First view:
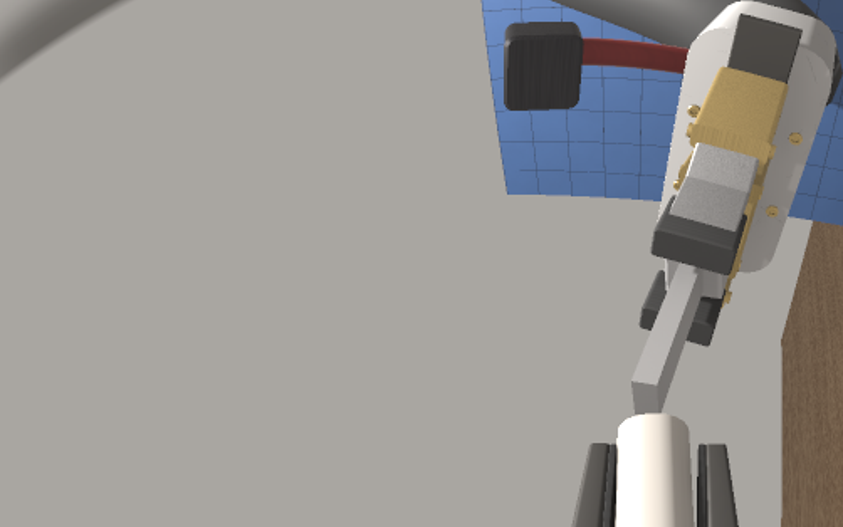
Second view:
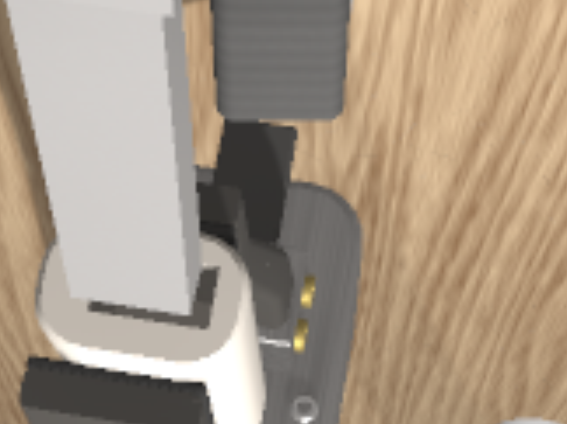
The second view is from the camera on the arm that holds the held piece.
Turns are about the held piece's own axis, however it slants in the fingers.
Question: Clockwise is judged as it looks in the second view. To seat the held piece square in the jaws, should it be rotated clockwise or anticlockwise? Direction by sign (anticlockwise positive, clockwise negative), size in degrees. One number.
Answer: +10.0

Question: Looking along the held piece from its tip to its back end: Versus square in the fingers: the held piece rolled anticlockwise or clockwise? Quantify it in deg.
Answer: anticlockwise, 10.0°

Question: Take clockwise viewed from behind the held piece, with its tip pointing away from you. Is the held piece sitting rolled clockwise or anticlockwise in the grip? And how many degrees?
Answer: clockwise, 10.0°

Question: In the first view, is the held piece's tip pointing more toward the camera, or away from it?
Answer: toward
